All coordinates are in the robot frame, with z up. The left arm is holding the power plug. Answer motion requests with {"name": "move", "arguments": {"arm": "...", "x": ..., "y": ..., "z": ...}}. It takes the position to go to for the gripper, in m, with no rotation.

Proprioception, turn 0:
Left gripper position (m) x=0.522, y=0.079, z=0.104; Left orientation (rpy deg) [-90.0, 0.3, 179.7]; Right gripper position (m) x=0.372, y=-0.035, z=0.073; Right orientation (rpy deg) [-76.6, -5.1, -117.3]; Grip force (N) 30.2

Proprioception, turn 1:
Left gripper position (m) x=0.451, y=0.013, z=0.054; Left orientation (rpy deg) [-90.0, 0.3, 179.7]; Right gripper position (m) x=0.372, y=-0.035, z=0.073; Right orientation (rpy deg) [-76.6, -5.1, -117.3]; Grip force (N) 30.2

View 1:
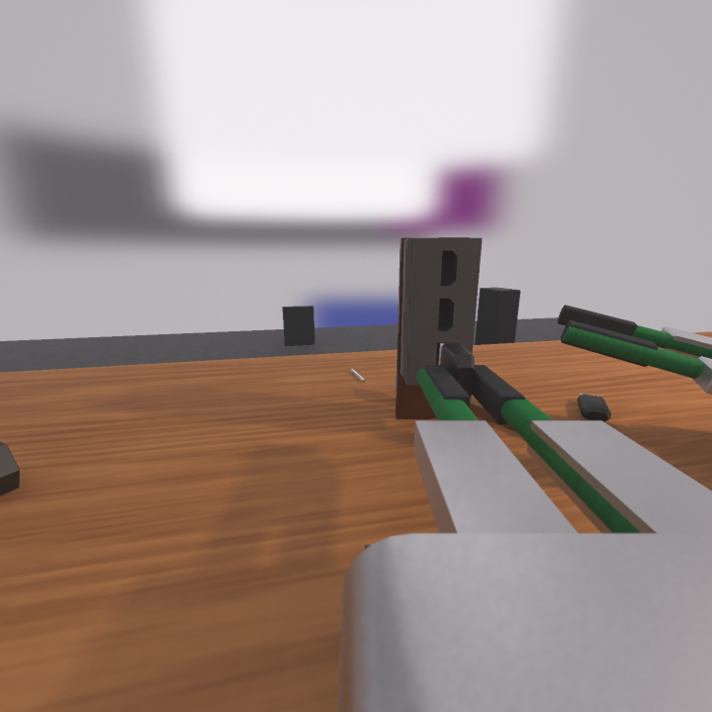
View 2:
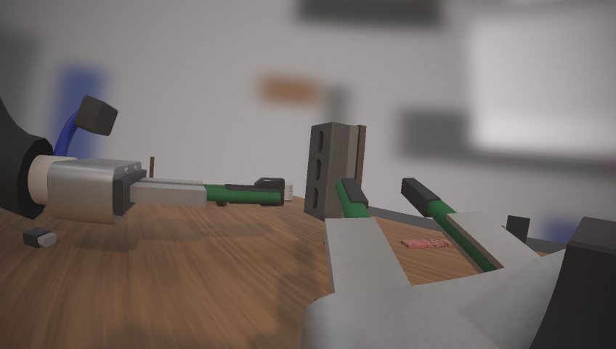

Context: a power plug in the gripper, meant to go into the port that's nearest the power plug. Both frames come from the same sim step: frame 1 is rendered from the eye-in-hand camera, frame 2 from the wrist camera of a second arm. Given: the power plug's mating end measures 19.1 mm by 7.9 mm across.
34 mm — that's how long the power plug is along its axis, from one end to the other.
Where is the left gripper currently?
x=0.451, y=0.013, z=0.054
